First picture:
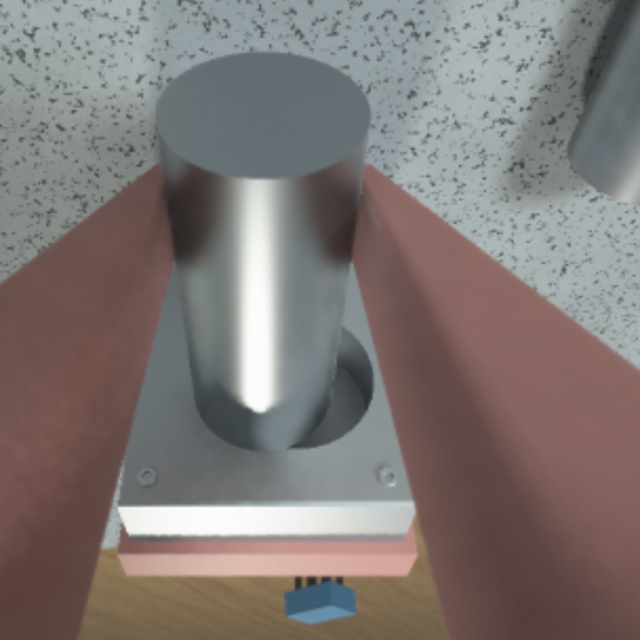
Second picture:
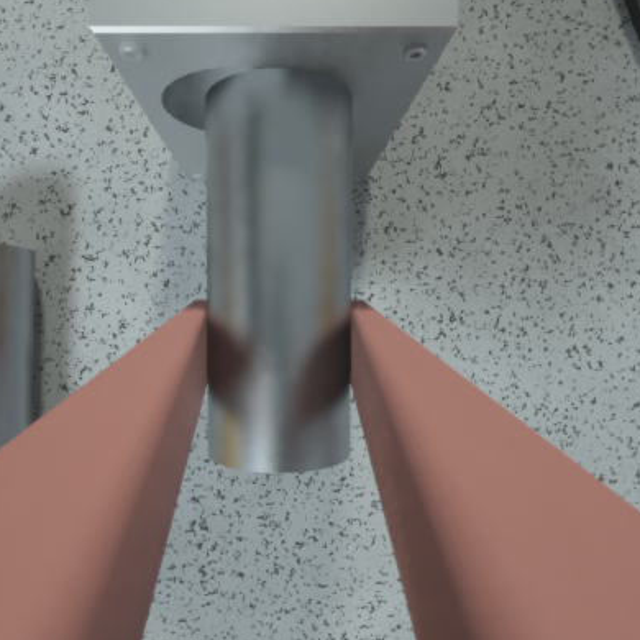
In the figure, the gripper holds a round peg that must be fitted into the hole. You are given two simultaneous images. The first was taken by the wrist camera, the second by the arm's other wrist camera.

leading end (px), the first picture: (262, 385)
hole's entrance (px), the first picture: (295, 374)
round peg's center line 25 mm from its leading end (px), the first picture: (263, 318)
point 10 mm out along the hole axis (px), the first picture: (297, 350)
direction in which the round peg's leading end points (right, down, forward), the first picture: [0.00, 0.71, 0.71]
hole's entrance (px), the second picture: (244, 106)
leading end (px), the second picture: (279, 102)
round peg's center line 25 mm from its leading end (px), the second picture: (279, 220)
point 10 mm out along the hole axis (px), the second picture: (244, 152)
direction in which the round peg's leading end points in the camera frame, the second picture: [0.00, -1.00, -0.06]
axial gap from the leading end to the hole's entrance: 0.4 mm
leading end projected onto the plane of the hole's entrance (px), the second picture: (279, 100)
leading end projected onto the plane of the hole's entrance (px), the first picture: (262, 386)
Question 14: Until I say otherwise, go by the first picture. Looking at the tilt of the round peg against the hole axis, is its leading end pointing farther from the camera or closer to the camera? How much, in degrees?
1 deg closer
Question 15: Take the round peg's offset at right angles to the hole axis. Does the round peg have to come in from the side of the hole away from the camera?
No
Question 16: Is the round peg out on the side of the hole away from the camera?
No
